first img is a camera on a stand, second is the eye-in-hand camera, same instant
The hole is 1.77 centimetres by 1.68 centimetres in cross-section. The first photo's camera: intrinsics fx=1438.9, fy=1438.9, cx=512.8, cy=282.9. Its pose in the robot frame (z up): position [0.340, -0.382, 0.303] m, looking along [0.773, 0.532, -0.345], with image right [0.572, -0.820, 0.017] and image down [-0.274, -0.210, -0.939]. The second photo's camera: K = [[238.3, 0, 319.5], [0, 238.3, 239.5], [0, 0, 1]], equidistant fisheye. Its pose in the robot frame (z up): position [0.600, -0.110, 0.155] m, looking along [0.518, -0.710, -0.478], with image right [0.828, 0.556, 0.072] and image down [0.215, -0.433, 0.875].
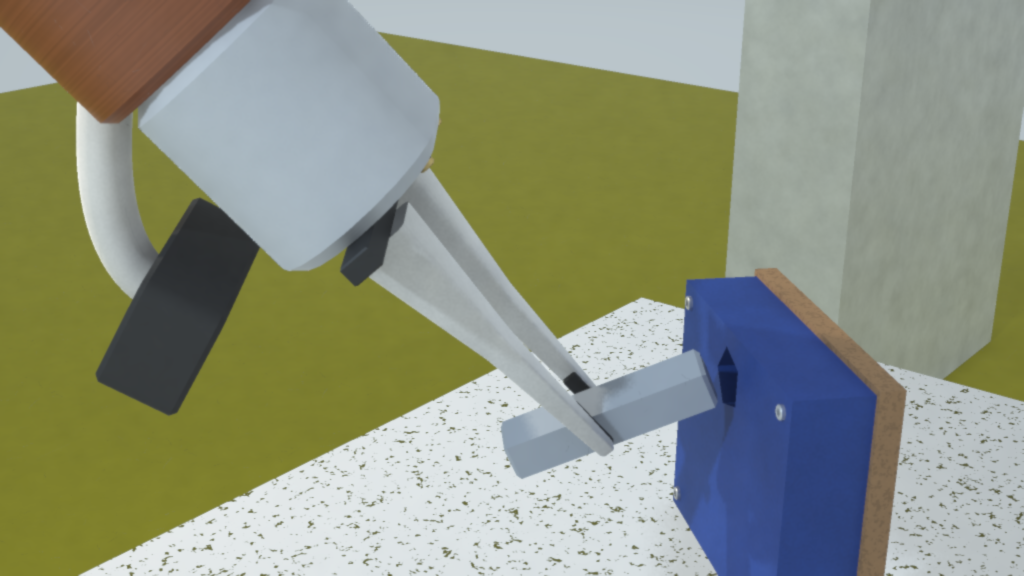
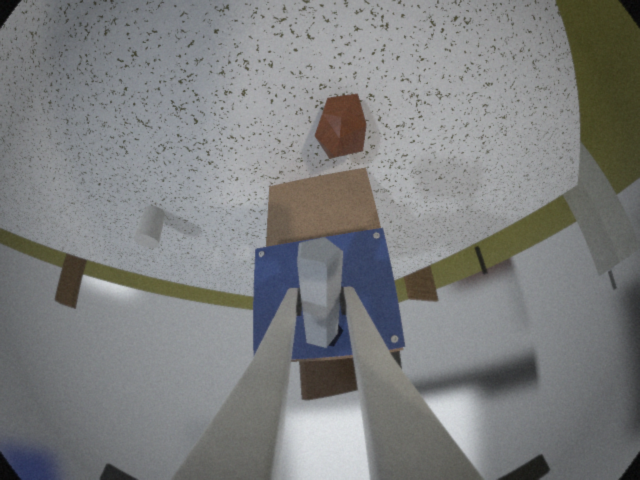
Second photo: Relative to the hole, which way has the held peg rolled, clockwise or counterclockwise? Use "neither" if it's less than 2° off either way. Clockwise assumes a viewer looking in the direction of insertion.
neither
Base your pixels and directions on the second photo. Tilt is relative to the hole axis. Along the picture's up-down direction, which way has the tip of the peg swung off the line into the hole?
Downward
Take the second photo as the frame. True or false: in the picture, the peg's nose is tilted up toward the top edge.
False
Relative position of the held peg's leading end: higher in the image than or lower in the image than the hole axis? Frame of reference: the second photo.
Lower
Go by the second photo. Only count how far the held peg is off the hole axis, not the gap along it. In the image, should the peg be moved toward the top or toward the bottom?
Top
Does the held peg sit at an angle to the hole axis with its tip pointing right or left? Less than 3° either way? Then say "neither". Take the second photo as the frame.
Left
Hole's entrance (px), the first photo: (727, 378)
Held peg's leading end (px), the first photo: (709, 377)
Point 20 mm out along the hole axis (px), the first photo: (659, 383)
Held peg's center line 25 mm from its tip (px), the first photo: (625, 409)
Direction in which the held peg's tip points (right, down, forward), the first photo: [0.92, -0.36, -0.16]
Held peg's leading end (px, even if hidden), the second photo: (320, 335)
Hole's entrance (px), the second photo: (327, 332)
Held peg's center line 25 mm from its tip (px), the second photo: (319, 308)
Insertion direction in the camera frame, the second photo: [0.20, 0.46, 0.87]
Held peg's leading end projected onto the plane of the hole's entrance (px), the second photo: (322, 336)
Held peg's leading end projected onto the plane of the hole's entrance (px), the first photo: (731, 376)
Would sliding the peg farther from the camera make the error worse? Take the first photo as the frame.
No
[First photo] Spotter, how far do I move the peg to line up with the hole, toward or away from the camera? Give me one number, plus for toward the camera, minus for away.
-3.4 mm
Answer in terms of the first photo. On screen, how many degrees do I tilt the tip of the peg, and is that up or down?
17°, down
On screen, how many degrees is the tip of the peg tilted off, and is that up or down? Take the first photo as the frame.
17°, up
